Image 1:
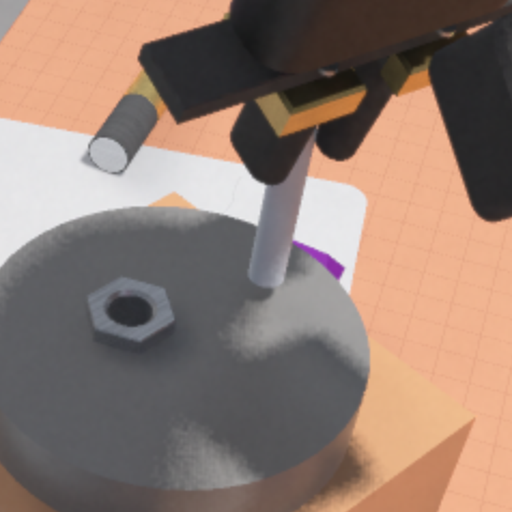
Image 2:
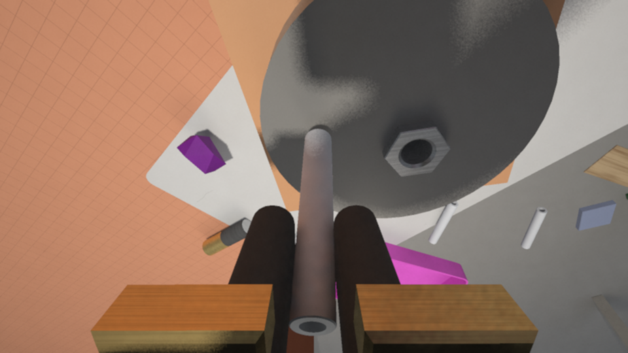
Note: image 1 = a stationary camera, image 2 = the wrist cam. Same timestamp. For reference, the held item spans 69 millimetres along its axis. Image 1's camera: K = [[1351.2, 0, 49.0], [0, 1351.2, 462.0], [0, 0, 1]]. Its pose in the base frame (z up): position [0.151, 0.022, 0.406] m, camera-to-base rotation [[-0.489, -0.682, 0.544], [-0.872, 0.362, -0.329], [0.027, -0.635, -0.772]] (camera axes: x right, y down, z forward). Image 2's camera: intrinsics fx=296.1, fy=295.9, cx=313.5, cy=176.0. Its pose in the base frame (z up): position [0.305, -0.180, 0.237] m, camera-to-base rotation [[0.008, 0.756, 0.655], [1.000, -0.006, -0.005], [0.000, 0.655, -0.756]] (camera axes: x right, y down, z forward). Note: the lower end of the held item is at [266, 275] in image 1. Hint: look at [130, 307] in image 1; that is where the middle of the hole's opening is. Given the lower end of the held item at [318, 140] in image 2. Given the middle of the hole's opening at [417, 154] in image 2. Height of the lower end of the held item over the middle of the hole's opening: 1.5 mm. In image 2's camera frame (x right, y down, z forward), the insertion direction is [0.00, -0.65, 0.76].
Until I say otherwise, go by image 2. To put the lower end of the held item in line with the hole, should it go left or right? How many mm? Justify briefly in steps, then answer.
Tip at [318, 140], hole at [417, 154]
Gap along the axis ≈ 1.5 mm
Pushed straight in, it lands at [318, 138]
Its miss has a component of 92.6 px left
Scale that way ≈ 2.55 px/mm
Offset = 92.6 / 2.55 = 36.3 mm
Answer: 36.3 mm right
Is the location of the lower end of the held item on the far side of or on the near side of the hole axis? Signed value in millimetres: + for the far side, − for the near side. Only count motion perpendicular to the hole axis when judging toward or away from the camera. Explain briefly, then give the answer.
Image 2: tip at [318, 140], hole at [417, 154]
Image 1: tip at [266, 275], hole at [130, 307]
Let g be the gap along the axis, d the offset away from image 2's camera, and s the offset to the right in image 2
s ≈ -36.4 mm
In image 2 it looks -19.7 mm out along the axis: 0.65 g + 0.74 d + 0.16 s = -19.7
In image 1 it looks 37.8 mm across the axis (right is positive): -0.8 d - 0.6 s = 37.8
Solving: g = 1.4 mm, d = -19.9 mm
Answer: -19.9
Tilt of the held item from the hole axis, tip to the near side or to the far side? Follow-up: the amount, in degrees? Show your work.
Tip at [318, 140]
50 mm back along its center line: [314, 250]
If it were straight, that would be at [320, 247]
The difference has a component of 1.3 px to the far side
At about 2.44 px/mm, that's 1.3 / 2.44 = 0.5 mm
Its back end leans asin(0.5 / 50) = 1° that way, so its tip points to the near side
Answer: 1° to the near side
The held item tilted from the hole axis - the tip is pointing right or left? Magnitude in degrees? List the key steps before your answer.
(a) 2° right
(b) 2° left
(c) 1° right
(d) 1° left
Tip at [318, 140]
50 mm back along its center line: [314, 250]
If it were straight, that would be at [320, 247]
The difference has a component of 6.0 px left
At about 3.71 px/mm, that's 6.0 / 3.71 = 1.6 mm
Its back end leans asin(1.6 / 50) = 2° that way, so its tip points right
Answer: a
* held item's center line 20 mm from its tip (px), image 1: [277, 220]
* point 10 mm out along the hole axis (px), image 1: [133, 281]
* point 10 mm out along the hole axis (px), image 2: [424, 169]
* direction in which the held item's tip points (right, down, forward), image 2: [0.03, -0.67, 0.74]
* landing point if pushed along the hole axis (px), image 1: [265, 279]
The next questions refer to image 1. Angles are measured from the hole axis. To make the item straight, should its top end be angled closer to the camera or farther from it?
It should be angled closer to the camera.
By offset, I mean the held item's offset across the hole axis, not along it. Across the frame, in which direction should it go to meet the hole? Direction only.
left
